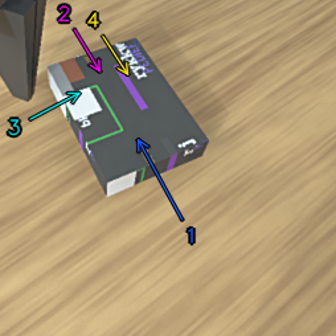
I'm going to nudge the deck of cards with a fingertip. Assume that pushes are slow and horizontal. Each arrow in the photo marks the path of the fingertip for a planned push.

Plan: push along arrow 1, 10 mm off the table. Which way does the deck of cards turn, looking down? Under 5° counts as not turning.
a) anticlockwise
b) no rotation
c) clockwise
b
